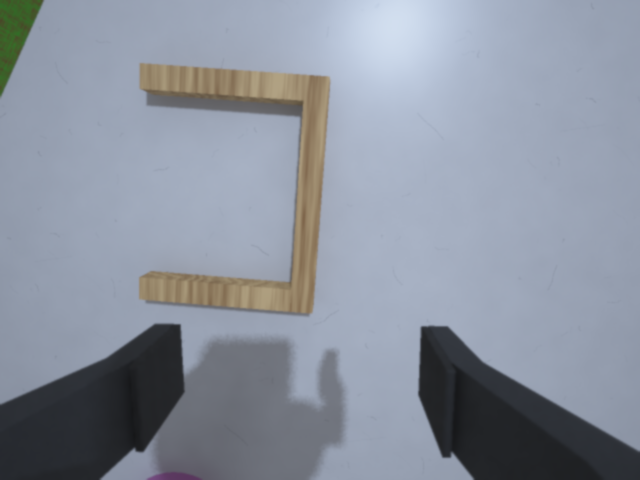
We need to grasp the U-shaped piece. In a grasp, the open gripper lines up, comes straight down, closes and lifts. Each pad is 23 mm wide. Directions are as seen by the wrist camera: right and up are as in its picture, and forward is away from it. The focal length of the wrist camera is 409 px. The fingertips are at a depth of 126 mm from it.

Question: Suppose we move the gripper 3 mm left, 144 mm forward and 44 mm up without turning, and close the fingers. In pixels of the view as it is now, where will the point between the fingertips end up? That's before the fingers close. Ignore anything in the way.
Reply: [306, 229]

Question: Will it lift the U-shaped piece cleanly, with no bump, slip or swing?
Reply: No

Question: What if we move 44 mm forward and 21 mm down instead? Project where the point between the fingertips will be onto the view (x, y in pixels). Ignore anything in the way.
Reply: [305, 378]

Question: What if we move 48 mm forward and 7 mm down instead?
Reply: [305, 343]
